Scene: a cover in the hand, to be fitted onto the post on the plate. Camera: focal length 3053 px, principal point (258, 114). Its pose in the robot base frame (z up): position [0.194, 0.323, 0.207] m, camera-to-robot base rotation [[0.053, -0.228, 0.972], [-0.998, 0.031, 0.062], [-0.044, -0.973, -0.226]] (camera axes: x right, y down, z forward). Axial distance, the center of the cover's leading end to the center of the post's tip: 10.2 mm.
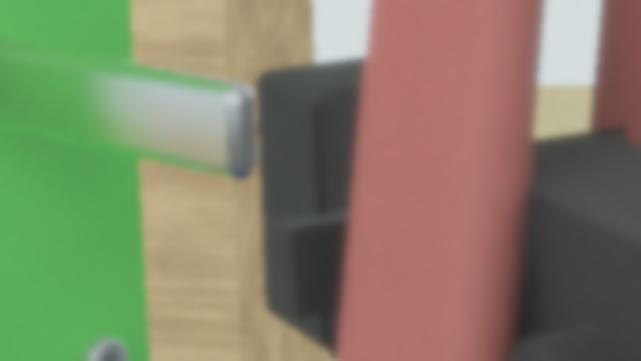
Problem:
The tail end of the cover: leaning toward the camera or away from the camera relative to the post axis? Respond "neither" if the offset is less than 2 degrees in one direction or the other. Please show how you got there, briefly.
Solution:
If it were straight, the cover would be seen about 46° from end-on
It's seen about 29° from end-on
Its tail end leans 46 - 29 = 17° toward the camera, so its leading end points away from the camera
Final answer: toward
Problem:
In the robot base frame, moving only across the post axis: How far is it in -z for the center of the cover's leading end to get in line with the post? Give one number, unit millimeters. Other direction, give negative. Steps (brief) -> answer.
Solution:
Move down in the image ≈ -1.9 mm, along [-0.24, 0.24, -0.94]
Move away from the camera ≈ -0.7 mm, along [0.68, -0.65, -0.34]
z: -1.9 × -0.94 + -0.7 × -0.34 = 2.0 mm
Final answer: -2.0
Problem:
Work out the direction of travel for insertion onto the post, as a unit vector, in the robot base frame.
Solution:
[0.69, 0.72, 0.00]
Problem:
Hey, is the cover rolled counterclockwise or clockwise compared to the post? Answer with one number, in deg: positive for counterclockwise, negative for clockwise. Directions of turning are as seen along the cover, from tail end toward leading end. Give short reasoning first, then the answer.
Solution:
Across its leading end, its midline runs from (343, 58) to (350, 301)
Matched to the post, that would run from (343, 58) to (350, 301)
So it's rolled about 0°
Final answer: 0
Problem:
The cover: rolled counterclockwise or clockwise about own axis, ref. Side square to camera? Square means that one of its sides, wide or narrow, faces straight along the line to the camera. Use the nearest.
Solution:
counterclockwise
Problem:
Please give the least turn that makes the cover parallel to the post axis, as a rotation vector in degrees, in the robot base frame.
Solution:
[-1, 1, 19]
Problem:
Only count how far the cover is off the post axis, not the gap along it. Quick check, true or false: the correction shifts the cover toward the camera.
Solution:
True
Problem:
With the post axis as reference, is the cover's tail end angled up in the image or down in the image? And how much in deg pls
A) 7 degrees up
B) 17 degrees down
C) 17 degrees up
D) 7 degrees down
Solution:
D
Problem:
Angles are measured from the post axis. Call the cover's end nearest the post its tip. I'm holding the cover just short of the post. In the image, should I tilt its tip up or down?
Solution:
Down
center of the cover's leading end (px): (347, 181)
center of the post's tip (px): (248, 133)
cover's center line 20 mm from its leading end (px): (479, 251)
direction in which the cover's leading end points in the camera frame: [-0.40, -0.21, 0.89]
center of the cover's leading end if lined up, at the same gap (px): (345, 153)
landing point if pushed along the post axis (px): (249, 159)
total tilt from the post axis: 19 degrees
